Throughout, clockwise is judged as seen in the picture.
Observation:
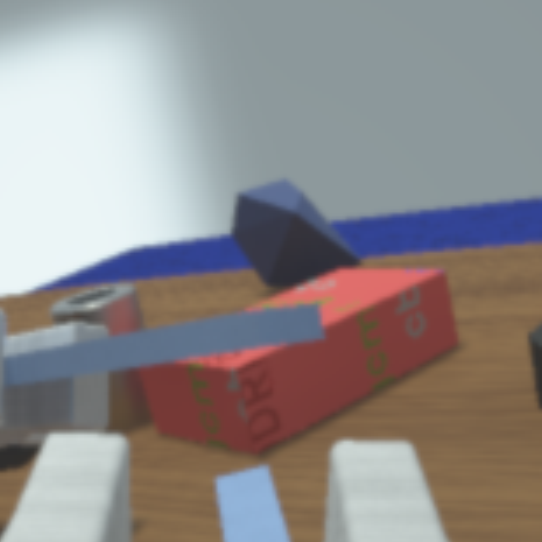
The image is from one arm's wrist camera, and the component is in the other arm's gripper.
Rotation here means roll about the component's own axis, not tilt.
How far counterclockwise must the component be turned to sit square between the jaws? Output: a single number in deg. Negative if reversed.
-12
